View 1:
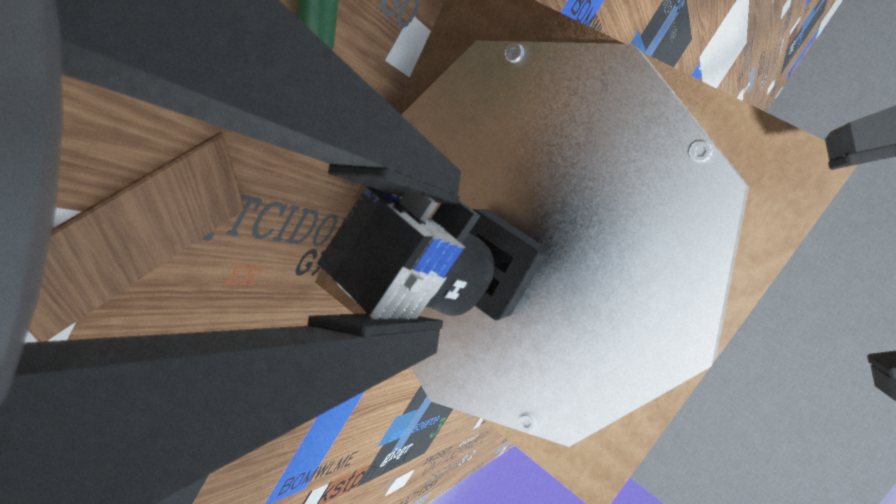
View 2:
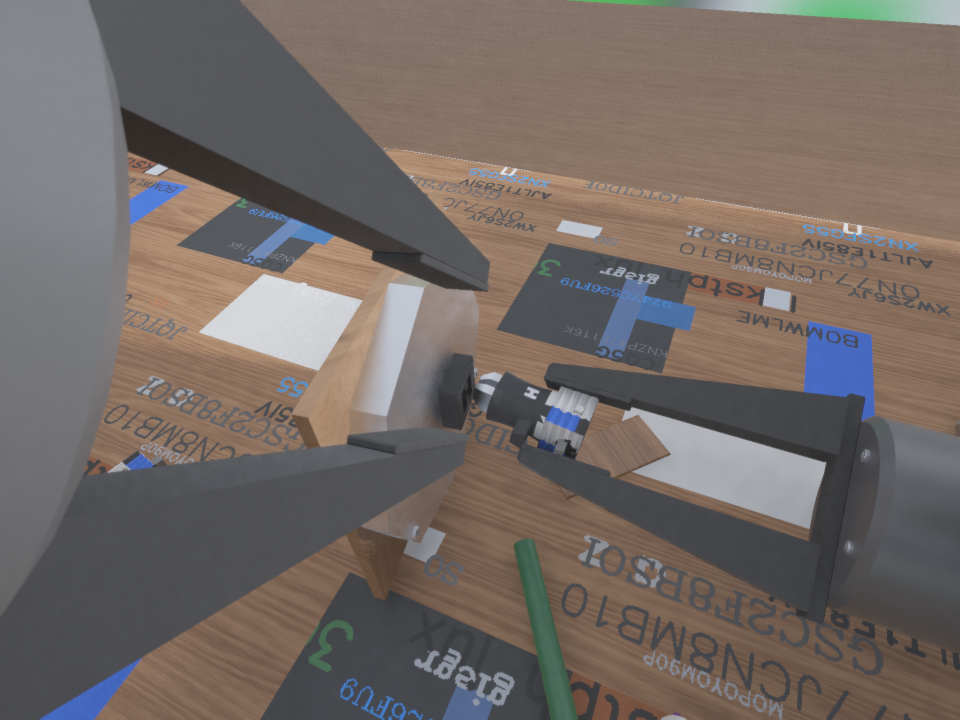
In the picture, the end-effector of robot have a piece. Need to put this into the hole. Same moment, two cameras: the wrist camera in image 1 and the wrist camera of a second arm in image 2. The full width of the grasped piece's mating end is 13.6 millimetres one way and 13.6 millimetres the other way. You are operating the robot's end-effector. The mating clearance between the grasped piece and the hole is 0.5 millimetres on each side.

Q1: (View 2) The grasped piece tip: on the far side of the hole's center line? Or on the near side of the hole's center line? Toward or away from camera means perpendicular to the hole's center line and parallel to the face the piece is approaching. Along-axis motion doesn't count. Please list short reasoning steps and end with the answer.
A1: View 2: tip at (477, 387), hole at (467, 393)
View 1: tip at (472, 278), hole at (484, 264)
Let g be the gap along the axis, d the offset away from view 2's camera, and s the offset downward in view 2
s ≈ -3.6 mm
In view 2 it looks 4.4 mm out along the axis: 0.97 g + 0.23 d = 4.4
In view 1 it looks 4.3 mm out along the axis: 0.44 g + 0.9 d - 0.04 s = 4.3
Solving: g = 3.9 mm, d = 2.7 mm
=> far side
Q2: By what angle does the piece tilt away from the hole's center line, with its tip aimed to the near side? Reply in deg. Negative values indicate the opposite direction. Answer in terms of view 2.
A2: -1
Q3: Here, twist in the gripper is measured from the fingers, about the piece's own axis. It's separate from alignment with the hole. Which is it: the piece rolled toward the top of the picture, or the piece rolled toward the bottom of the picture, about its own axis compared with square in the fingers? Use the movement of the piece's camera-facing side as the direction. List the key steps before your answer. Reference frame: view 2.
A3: Across its tip, its midline runs from (473, 393) to (481, 381)
Square in the fingers, that would run from (473, 395) to (481, 379)
So it's rolled about 28° toward the top of the picture
=> up
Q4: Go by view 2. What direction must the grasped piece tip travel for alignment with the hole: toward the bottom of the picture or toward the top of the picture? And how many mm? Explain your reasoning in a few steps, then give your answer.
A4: Tip at (477, 387), hole at (467, 393)
Gap along the axis ≈ 3.9 mm
Pushed straight in, it lands at (469, 385)
Its miss has a component of 7.7 px toward the top of the picture
Scale that way ≈ 2.11 px/mm
Offset = 7.7 / 2.11 = 3.6 mm
=> down, 3.6 mm
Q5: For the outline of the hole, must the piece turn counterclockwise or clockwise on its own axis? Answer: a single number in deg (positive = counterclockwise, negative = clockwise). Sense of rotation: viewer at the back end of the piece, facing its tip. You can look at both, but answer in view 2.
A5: 2
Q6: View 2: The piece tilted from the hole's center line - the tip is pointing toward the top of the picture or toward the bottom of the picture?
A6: up
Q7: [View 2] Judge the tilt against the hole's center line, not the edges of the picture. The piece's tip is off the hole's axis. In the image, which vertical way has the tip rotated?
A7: Up
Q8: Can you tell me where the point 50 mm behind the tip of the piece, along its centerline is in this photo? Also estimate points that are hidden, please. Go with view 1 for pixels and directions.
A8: (379, 253)
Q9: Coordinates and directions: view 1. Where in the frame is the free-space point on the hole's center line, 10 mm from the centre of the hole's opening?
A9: (469, 267)
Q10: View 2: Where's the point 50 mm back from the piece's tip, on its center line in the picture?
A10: (576, 428)
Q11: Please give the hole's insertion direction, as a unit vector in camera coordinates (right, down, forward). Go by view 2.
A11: [-0.96, -0.15, 0.21]
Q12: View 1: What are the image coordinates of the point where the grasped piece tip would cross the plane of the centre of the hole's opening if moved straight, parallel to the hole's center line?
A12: (478, 277)
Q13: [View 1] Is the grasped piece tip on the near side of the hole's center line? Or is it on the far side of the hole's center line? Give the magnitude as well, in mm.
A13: far side, 2.9 mm
